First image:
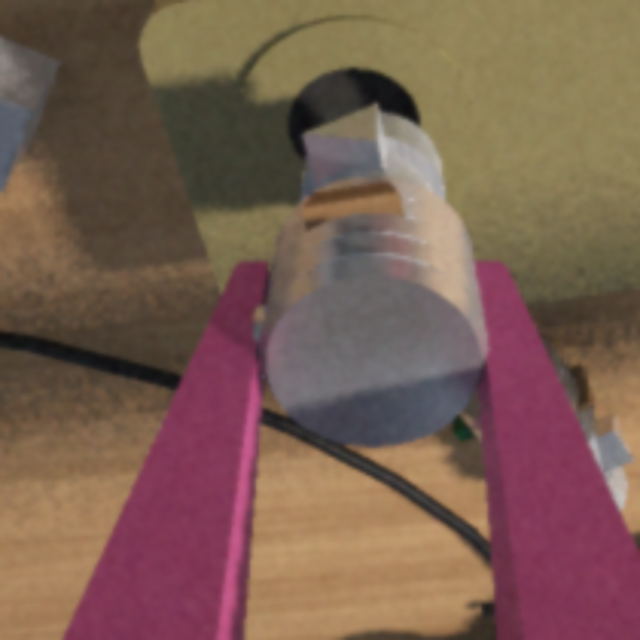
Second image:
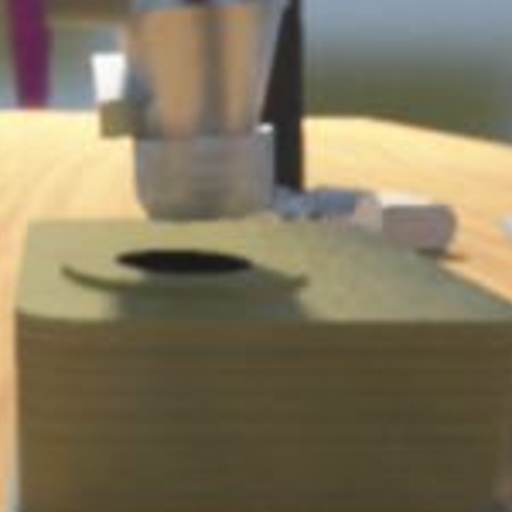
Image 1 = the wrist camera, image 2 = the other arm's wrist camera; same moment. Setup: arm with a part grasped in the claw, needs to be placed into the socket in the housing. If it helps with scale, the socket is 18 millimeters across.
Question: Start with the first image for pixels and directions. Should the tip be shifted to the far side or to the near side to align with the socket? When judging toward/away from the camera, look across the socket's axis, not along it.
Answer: near side

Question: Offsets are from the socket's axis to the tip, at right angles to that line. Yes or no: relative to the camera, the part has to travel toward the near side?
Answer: Yes

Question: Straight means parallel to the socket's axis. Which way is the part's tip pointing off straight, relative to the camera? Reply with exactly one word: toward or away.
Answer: away

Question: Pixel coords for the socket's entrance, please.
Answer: (354, 126)

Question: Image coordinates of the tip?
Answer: (372, 163)

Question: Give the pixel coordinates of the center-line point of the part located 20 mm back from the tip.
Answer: (373, 246)

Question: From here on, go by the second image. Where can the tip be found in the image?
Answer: (203, 213)

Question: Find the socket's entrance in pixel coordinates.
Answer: (183, 261)

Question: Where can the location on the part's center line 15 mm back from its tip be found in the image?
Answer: (199, 88)

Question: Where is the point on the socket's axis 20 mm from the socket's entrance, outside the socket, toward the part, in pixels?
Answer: (192, 94)

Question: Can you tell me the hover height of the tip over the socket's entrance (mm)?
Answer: 5.7

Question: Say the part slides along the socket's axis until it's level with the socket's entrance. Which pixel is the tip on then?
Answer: (201, 258)

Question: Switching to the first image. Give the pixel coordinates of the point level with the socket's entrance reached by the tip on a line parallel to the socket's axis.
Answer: (372, 140)

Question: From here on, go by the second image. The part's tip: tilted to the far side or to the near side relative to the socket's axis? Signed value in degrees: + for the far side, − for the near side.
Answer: 0

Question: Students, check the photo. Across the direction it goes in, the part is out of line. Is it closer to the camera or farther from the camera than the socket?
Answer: Farther

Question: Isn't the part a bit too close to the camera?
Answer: No
